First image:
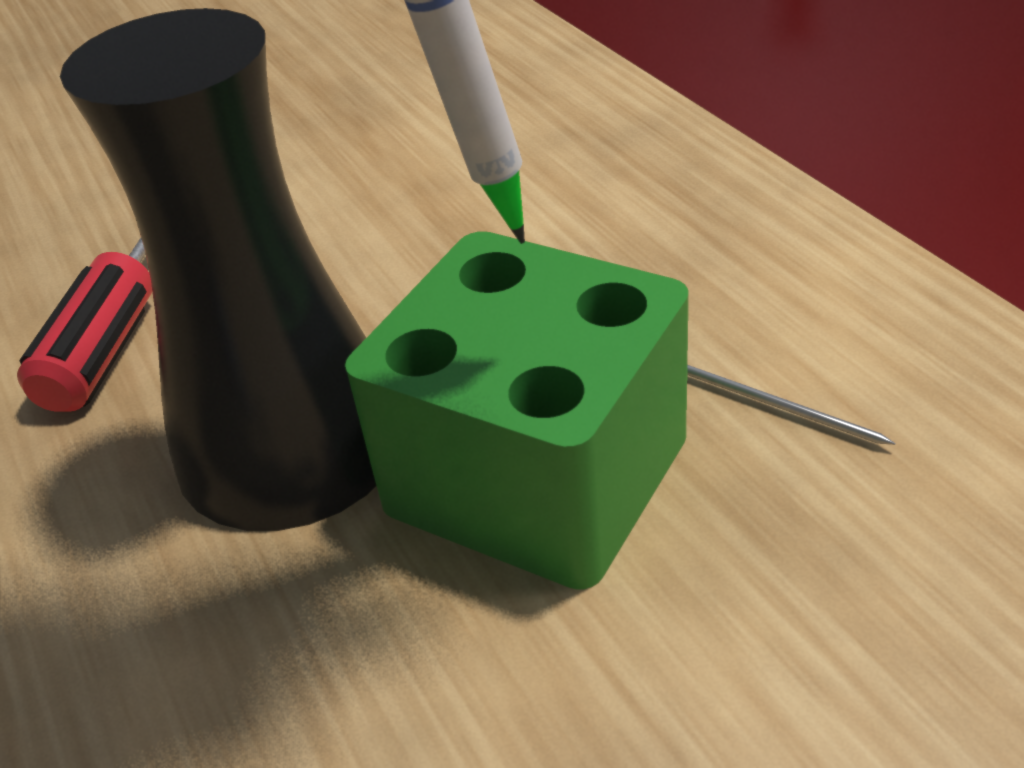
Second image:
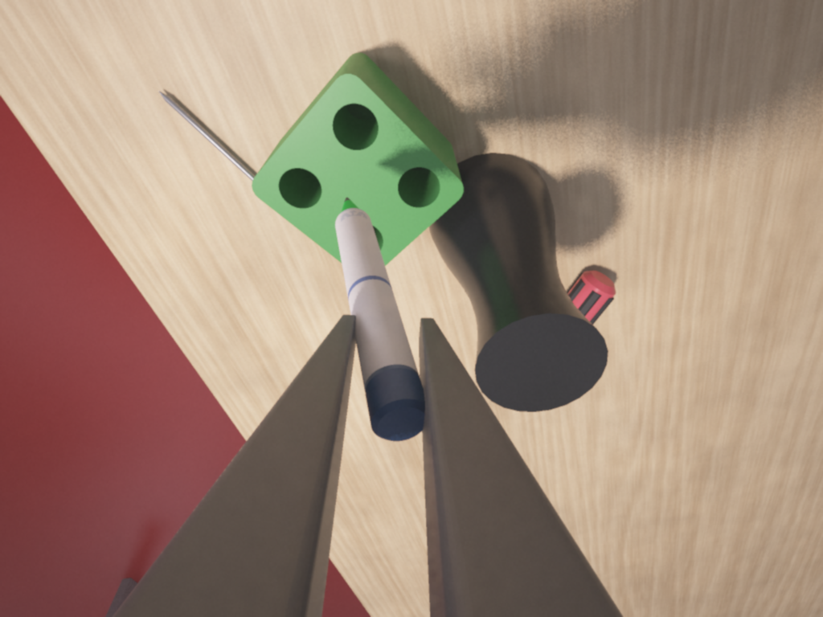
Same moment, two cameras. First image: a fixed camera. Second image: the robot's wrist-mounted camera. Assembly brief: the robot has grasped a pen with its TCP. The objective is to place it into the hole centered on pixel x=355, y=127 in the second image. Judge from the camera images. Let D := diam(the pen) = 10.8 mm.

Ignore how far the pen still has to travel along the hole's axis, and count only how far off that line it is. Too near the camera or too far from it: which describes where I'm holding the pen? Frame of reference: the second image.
Too far from it.
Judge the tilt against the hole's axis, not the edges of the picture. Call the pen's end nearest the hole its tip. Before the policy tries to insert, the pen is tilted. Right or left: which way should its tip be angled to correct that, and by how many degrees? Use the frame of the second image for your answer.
Right, 10.7 degrees
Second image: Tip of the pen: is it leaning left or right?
Left.
